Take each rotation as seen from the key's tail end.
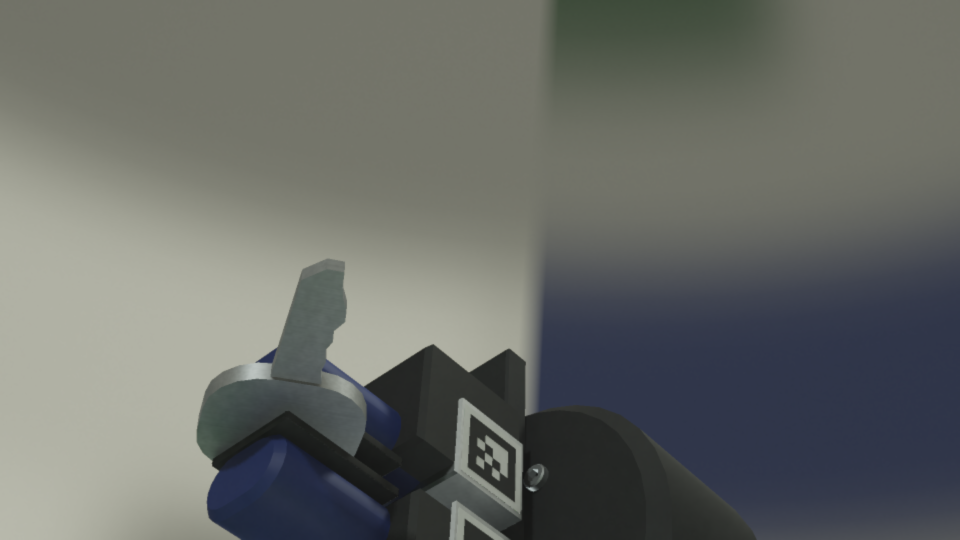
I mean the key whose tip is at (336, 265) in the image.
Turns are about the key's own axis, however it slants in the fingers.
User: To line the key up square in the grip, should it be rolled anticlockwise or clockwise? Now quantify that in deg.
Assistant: 6° anticlockwise
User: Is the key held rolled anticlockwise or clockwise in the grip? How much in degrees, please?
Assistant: 6° clockwise
